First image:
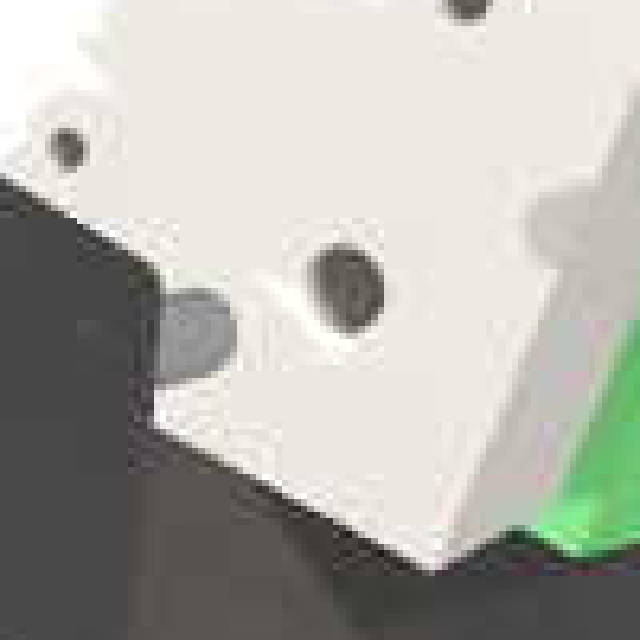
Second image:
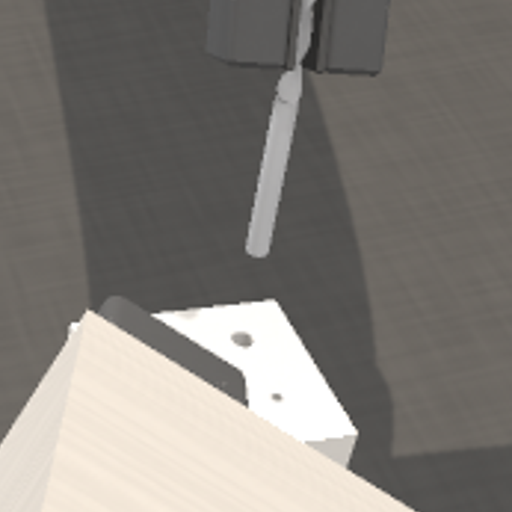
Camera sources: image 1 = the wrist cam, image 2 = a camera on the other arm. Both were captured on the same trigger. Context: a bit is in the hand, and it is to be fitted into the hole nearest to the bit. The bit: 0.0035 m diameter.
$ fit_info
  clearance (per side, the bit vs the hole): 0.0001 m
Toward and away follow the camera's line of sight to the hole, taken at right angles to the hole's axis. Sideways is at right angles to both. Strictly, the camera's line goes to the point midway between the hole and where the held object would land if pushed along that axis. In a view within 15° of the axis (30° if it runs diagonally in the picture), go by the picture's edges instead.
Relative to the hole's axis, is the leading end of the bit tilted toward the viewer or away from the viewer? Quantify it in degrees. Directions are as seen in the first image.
Can't tell exactly from this view: somewhere between 2° toward and 26° away. I'd look again from closer, or from another side.
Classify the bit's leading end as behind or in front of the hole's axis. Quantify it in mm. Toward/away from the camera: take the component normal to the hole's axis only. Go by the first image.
1.0 mm in front
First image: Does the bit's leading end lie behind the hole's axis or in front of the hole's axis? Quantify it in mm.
1.0 mm in front
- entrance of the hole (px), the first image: [342, 290]
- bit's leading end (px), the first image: [200, 331]
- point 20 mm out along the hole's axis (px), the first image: [157, 359]
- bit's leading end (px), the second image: [256, 251]
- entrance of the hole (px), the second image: [243, 339]
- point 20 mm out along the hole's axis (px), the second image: [267, 239]
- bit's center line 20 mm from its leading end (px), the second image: [278, 143]
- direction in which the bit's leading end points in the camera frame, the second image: [-0.13, 0.71, 0.69]
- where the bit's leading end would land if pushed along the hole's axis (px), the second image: [236, 338]
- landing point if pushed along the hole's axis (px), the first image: [359, 272]
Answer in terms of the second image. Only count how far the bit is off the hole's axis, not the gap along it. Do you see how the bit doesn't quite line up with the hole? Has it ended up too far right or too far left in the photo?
It's ended up too far left.
